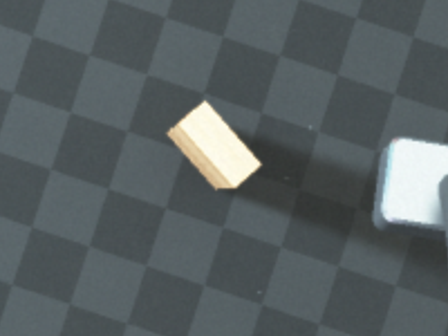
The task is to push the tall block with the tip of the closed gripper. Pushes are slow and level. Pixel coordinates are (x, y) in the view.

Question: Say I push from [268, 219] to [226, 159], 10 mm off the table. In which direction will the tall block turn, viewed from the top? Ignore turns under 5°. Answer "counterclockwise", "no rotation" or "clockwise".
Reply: counterclockwise
